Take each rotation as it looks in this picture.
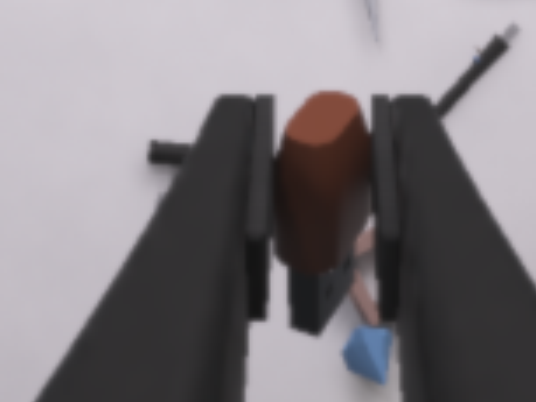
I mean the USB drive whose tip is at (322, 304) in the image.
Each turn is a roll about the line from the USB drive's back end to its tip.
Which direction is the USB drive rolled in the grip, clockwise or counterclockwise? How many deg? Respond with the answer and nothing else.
Clockwise, 26°

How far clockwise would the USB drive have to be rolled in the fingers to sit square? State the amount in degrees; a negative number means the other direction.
-26
